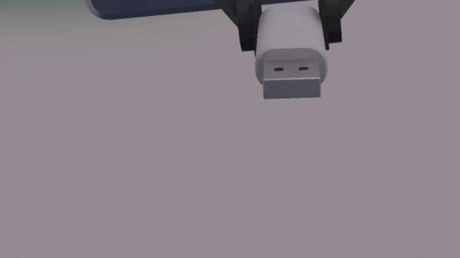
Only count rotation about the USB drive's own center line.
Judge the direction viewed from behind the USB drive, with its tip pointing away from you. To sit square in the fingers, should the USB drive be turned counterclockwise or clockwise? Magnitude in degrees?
clockwise, 3.5°
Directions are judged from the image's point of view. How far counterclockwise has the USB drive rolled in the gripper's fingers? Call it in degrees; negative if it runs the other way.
-3.5
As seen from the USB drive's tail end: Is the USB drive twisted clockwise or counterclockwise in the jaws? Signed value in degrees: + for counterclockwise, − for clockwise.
+3.5
